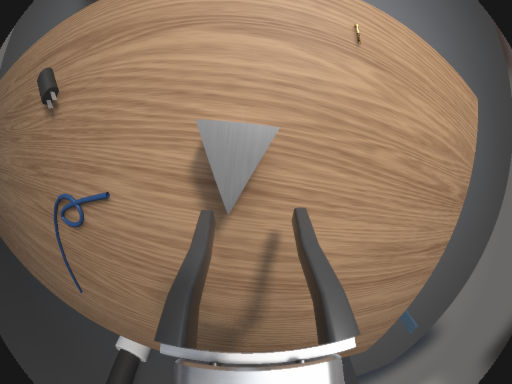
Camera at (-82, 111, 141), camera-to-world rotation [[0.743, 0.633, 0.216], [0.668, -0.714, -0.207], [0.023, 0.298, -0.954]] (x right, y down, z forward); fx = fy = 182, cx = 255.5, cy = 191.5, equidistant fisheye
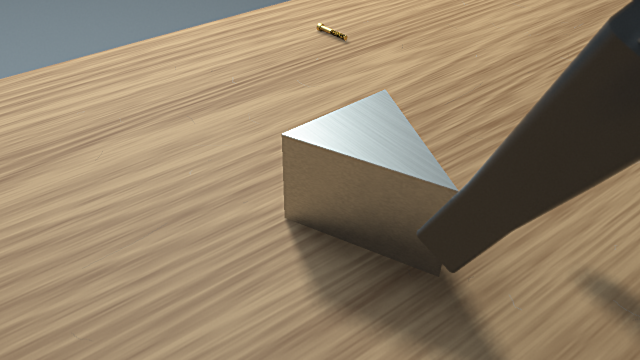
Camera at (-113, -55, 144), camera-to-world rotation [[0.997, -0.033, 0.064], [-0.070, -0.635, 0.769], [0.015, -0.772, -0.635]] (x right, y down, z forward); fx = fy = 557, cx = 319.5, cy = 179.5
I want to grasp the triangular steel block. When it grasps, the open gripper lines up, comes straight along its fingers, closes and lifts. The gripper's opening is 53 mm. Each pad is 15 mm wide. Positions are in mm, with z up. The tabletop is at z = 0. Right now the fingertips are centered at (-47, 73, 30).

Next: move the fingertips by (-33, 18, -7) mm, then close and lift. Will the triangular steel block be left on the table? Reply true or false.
false

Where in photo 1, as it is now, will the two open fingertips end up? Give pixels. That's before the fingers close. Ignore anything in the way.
(194, 164) and (274, 161)

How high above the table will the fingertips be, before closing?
24 mm

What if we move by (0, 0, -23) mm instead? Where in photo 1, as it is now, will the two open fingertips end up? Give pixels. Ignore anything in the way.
(219, 205) and (286, 203)

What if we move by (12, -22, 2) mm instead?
(209, 248) and (282, 246)

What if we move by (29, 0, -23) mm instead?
(247, 226) and (309, 224)

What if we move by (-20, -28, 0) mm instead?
(171, 225) and (243, 225)

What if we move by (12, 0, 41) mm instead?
(218, 267) and (322, 262)
